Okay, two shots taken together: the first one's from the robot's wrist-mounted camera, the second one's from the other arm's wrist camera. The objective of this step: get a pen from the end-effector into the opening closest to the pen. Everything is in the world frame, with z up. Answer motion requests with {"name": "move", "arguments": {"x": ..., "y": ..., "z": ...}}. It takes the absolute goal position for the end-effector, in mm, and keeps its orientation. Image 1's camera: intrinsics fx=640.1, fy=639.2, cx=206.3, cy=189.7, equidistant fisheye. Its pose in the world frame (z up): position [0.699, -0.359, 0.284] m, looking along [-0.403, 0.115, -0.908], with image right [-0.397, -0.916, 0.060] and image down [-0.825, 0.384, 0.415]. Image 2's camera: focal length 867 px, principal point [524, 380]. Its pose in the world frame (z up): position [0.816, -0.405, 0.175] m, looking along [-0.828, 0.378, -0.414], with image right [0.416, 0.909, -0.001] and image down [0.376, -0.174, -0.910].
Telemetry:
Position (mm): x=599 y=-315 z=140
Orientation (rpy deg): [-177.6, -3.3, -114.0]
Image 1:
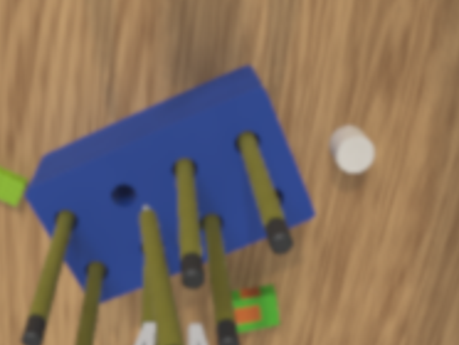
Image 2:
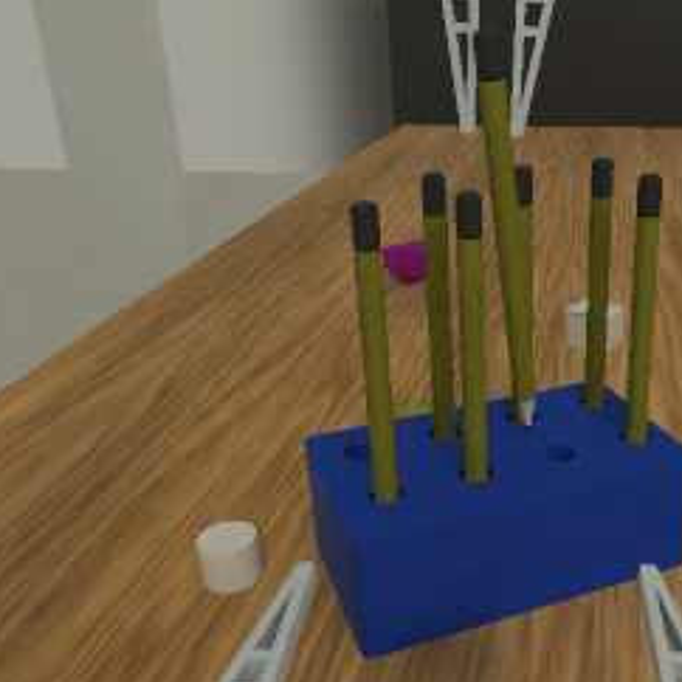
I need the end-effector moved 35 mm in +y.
{"name": "move", "arguments": {"x": 599, "y": -280, "z": 140}}
